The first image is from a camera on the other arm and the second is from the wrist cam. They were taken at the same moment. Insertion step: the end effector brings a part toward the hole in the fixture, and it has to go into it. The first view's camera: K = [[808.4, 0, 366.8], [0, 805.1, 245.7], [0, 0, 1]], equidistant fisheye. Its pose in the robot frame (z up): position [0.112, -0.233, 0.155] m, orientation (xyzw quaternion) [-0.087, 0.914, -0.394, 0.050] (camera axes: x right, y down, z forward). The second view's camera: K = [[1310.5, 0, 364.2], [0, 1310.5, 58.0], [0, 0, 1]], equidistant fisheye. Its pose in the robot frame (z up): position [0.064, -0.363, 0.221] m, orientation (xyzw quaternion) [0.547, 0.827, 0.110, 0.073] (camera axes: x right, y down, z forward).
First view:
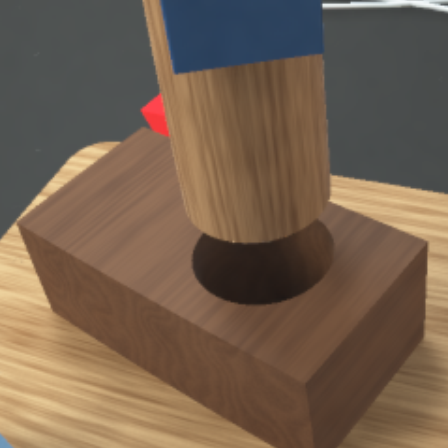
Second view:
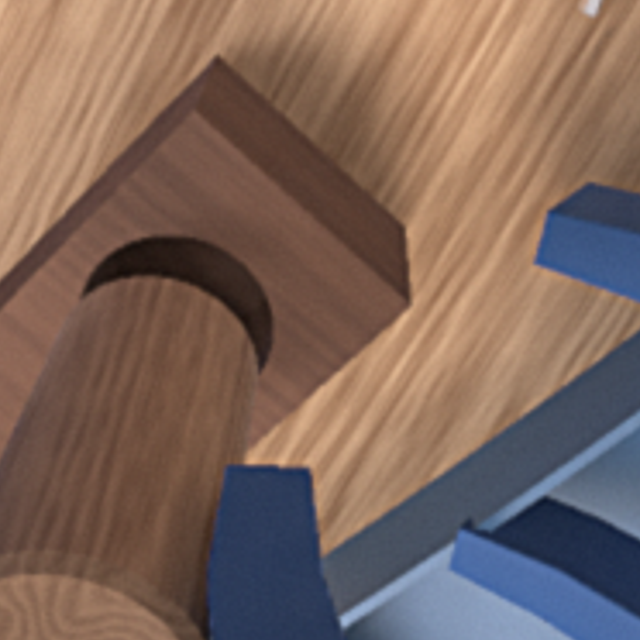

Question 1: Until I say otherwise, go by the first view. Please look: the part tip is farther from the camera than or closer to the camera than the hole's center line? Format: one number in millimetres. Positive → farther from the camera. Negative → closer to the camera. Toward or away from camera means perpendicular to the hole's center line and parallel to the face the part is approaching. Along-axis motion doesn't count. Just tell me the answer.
0.8
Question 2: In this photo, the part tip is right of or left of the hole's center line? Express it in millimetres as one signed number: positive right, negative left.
0.8
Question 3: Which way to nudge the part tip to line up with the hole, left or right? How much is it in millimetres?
0.8 mm left
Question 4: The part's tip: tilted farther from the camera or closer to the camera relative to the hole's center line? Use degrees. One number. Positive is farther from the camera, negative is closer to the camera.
0
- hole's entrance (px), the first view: [262, 252]
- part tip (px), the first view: [258, 199]
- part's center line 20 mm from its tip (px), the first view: [247, 121]
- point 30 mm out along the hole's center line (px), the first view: [246, 142]
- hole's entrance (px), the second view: [175, 325]
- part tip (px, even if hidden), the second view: [156, 364]
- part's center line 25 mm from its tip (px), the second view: [130, 451]
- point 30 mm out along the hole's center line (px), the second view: [147, 420]
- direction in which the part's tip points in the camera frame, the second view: [0.00, -0.26, 0.97]
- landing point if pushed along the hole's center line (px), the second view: [169, 321]
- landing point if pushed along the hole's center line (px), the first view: [265, 249]
